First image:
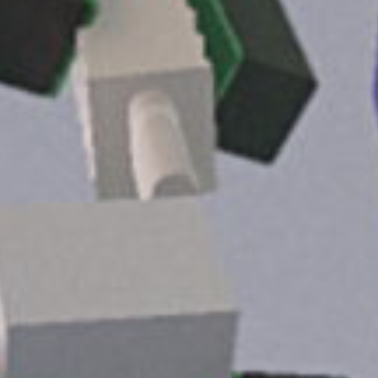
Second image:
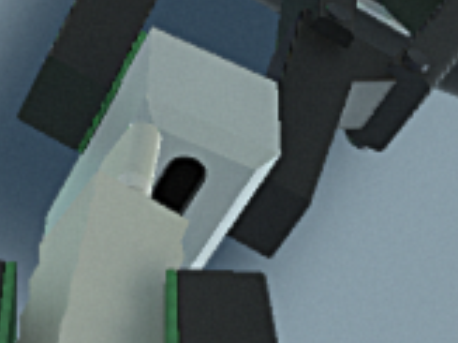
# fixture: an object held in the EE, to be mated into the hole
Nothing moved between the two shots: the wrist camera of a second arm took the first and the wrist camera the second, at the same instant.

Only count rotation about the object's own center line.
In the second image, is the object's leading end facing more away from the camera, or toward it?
Away

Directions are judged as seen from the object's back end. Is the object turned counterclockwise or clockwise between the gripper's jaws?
Clockwise
